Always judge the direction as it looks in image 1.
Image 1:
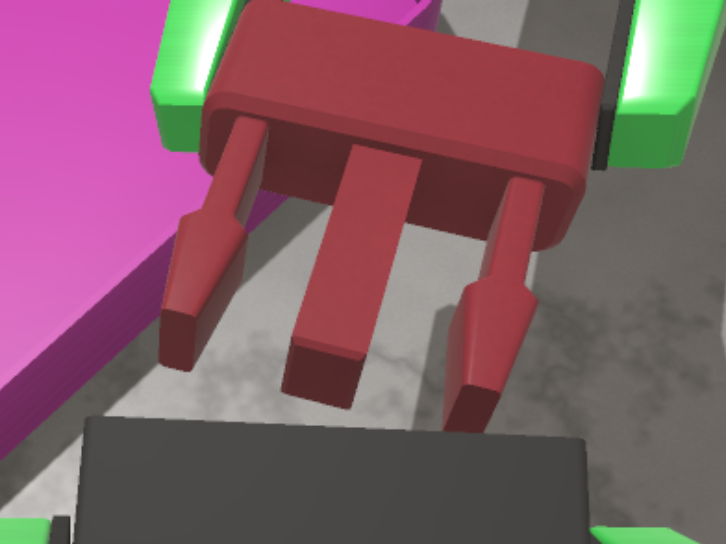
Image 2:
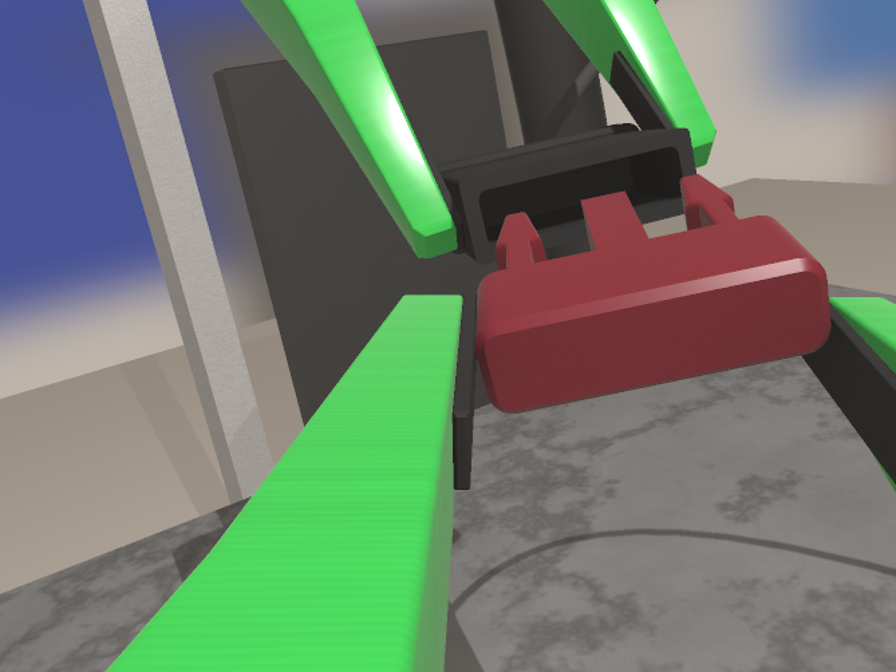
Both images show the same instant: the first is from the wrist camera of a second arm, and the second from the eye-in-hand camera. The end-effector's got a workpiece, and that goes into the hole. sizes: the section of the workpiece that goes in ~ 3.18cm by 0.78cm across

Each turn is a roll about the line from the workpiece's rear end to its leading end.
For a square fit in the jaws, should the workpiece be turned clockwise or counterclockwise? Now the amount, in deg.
Counterclockwise, 13 deg
